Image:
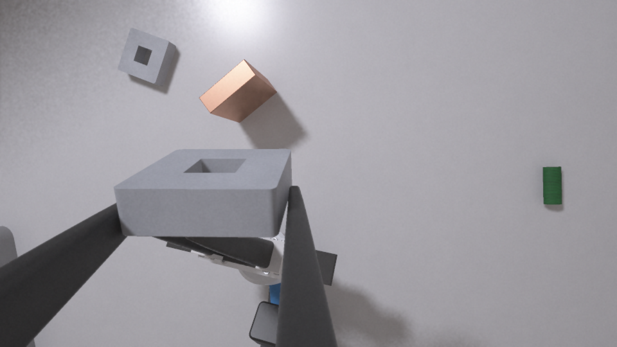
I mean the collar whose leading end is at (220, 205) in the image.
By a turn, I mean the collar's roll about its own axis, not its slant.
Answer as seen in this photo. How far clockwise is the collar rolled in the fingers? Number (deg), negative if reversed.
4
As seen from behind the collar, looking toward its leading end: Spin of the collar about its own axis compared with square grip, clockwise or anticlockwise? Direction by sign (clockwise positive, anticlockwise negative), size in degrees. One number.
4
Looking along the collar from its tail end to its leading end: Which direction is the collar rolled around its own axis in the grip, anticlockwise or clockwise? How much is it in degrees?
4° clockwise
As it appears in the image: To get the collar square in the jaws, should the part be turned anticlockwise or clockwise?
Anticlockwise
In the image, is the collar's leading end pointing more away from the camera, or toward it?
Away
